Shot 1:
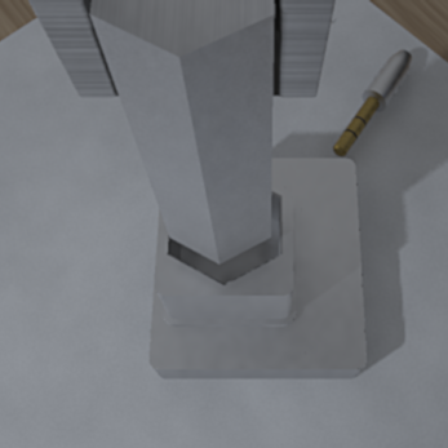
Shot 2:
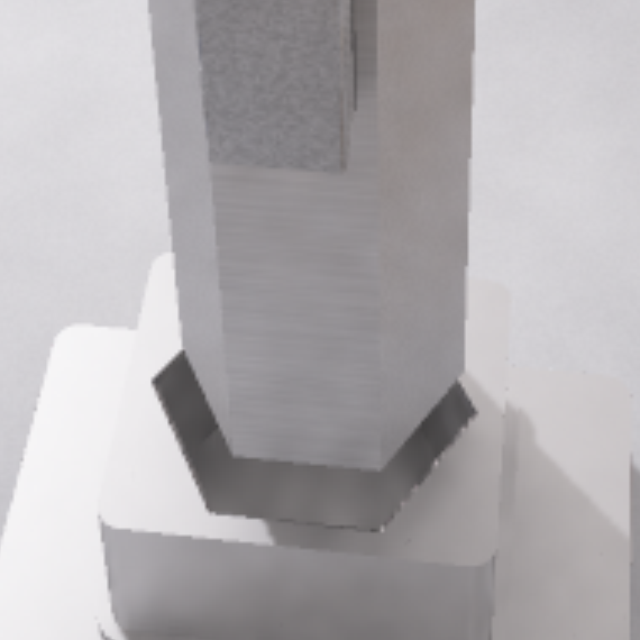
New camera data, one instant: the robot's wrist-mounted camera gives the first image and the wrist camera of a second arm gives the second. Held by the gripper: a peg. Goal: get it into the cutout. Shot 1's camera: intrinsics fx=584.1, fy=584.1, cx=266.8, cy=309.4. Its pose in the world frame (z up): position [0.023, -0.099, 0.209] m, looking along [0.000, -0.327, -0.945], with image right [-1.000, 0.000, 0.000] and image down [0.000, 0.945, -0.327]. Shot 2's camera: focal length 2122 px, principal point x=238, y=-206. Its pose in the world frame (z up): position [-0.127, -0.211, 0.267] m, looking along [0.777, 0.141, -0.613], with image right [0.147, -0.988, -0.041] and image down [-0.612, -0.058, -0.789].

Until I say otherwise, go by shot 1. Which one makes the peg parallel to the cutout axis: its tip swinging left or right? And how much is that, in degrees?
0.0°

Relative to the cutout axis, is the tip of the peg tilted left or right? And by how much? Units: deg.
0.0°

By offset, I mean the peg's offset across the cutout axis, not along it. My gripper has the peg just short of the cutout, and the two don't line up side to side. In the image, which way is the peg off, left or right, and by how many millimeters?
Left, 0.9 mm

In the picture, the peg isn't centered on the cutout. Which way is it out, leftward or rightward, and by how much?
Leftward, 0.9 mm

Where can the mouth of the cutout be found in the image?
x=225, y=224

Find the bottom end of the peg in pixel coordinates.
x=221, y=211

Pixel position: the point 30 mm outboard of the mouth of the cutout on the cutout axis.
x=218, y=173

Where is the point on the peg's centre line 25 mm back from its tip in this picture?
x=214, y=166

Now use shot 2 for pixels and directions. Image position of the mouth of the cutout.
x=312, y=397

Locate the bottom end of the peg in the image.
x=321, y=358

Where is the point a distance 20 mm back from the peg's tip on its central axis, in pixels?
x=317, y=253

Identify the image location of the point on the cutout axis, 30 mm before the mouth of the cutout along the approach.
x=307, y=242

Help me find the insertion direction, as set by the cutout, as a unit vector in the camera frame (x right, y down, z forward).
[0.04, 0.79, 0.61]

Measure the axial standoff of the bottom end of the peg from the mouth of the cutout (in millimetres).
6.8

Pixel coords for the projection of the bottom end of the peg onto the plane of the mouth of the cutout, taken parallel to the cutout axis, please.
x=322, y=391

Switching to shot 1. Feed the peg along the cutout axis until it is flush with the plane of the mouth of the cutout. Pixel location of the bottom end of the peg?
x=222, y=221
